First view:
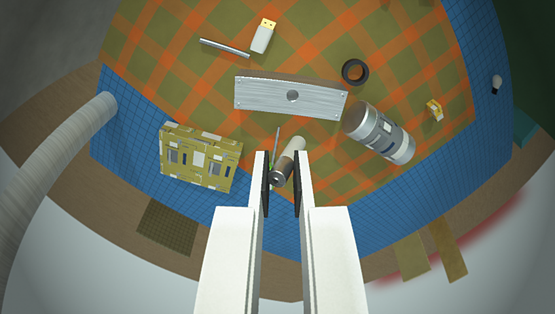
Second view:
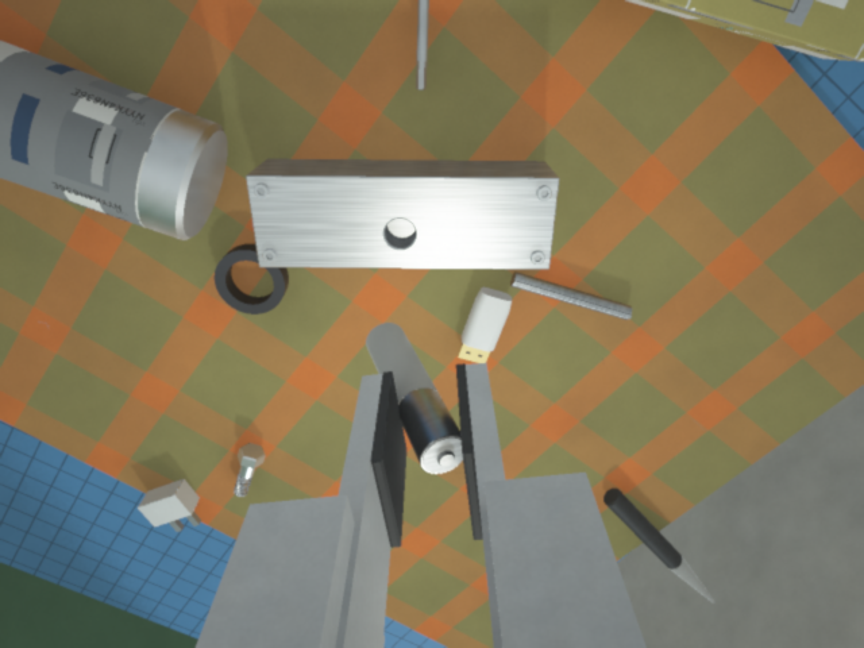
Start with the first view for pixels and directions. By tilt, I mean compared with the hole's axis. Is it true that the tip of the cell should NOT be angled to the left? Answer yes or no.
no
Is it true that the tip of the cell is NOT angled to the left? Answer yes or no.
yes
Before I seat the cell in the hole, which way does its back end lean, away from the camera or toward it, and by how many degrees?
Toward the camera, by 11 degrees.
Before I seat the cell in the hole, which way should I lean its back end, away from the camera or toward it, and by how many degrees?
Away from the camera, by 11 degrees.
